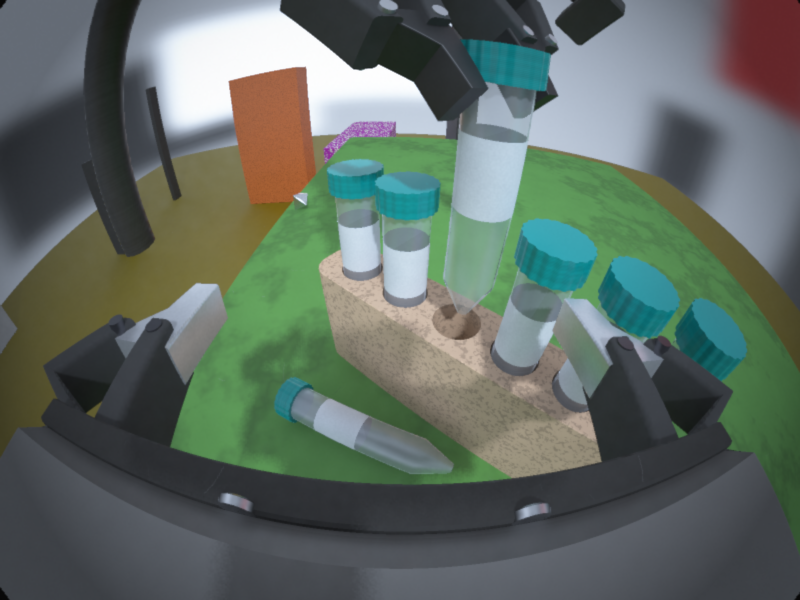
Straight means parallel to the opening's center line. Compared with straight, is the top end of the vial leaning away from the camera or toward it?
Toward
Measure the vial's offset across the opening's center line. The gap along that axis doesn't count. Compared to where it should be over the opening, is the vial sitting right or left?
right
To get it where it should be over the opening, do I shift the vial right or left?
left
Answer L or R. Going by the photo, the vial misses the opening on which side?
R
